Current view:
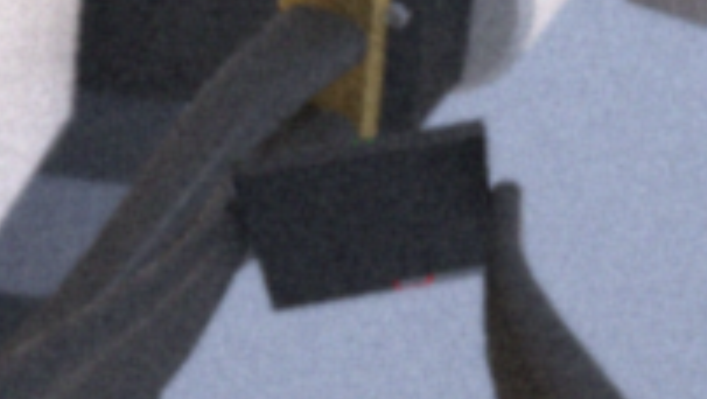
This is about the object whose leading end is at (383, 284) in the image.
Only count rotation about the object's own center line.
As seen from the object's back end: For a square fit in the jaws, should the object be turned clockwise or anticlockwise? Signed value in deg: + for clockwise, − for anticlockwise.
11
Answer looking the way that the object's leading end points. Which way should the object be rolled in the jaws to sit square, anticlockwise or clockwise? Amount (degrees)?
clockwise, 11 deg
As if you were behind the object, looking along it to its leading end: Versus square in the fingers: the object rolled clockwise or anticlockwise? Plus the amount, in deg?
anticlockwise, 11 deg
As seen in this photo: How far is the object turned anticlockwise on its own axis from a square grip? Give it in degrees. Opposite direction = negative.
11
